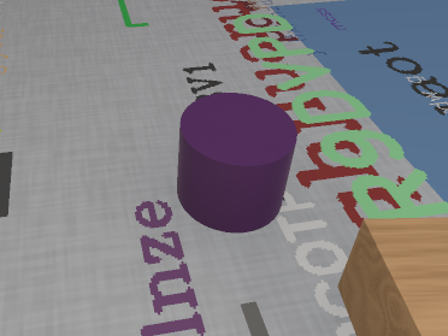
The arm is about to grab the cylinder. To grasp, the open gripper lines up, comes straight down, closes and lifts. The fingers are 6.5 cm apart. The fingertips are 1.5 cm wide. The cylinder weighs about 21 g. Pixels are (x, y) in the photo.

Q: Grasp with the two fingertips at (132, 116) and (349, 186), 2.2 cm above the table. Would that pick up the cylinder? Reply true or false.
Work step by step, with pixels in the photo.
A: Way in: clear.
The fingers overlap it by 0.5 cm from their tips.
Width at the pads: 3.2 cm
Once gripped, the pads press on it head-on.
Weight: about 21 g
Center of mass: (233, 160), 0.5 cm horizontally from the middle of where it's gripped
The pads can hold that.
Answer: true
